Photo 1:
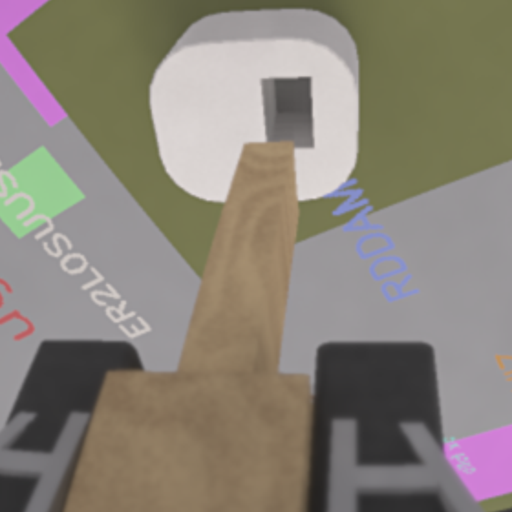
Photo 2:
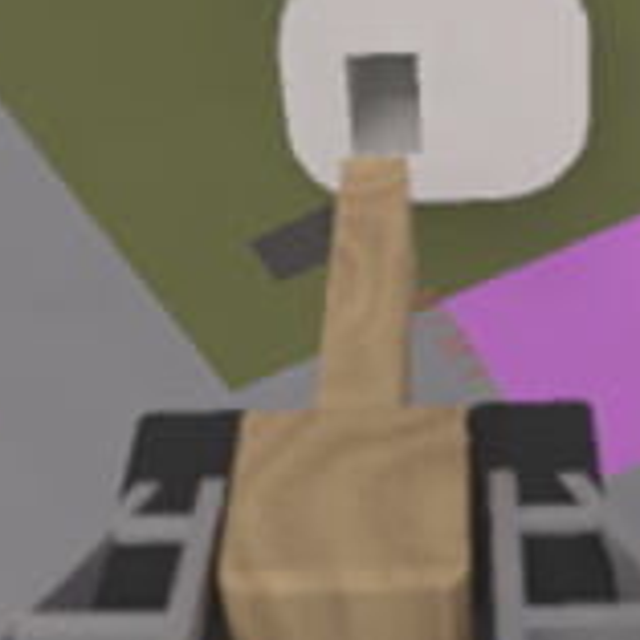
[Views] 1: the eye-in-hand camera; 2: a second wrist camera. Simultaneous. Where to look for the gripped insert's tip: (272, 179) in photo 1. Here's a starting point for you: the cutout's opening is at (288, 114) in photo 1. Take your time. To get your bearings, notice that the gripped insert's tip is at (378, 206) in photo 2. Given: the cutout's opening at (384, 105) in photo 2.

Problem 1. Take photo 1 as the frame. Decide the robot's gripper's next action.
It's lined up and straight, so guide it straight in.
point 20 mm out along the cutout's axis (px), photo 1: (273, 177)
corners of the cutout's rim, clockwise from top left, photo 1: (260, 78), (311, 76), (314, 148), (266, 149)
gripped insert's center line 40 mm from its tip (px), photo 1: (223, 430)
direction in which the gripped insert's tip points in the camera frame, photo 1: [0.00, -0.70, 0.72]
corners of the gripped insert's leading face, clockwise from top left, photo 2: (341, 158), (407, 155), (413, 252), (350, 255)
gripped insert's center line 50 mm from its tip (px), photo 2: (356, 580)
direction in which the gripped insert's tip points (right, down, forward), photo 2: [0.02, -0.64, 0.77]
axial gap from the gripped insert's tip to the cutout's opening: 21.1 mm
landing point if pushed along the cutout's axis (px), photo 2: (384, 108)
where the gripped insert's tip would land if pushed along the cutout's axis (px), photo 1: (288, 111)
